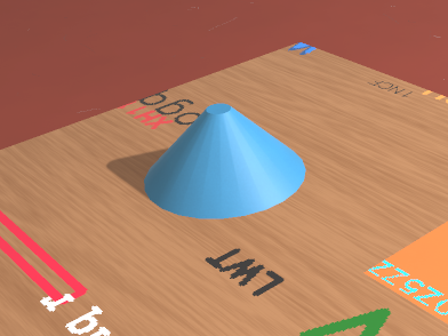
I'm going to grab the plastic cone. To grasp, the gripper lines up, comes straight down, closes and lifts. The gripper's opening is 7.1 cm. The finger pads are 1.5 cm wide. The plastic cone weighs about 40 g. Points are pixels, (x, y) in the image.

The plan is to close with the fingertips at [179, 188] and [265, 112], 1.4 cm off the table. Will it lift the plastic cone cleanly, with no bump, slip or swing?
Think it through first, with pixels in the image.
Way in: clear.
The fingers overlap it by 1.7 cm from their tips.
They meet a corner or a slope.
That's too steep for friction to hold.
Answer: No
